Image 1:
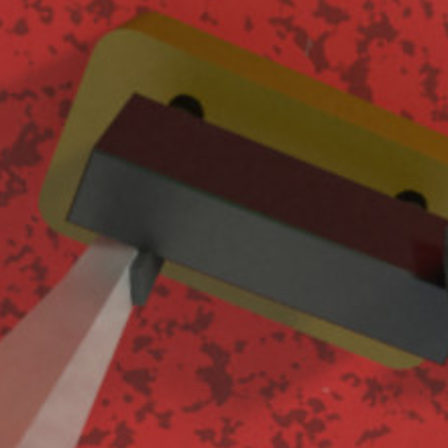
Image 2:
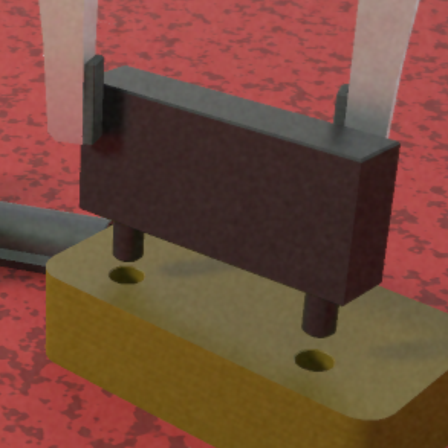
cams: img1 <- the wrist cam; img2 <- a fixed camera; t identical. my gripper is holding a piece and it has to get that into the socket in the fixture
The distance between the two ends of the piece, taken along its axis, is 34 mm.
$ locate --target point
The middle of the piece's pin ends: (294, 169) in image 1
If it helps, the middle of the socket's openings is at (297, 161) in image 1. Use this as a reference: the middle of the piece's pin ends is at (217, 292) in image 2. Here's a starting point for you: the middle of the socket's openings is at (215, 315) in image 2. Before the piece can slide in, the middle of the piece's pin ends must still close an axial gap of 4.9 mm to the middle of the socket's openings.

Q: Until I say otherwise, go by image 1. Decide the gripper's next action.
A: Swing the piece's back end 2.2 degrees to the left and 3.6 degrees nearer to the camera, pivoting on its leading end. Then push it straight in.
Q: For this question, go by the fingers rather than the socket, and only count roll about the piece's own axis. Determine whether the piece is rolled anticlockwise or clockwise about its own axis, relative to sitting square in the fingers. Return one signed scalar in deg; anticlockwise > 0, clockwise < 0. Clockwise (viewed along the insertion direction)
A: -23.2
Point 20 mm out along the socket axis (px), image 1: (285, 199)
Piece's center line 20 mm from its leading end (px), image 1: (284, 218)
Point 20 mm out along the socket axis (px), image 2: (223, 216)
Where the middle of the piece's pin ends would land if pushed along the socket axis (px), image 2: (216, 315)
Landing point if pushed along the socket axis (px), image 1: (297, 161)
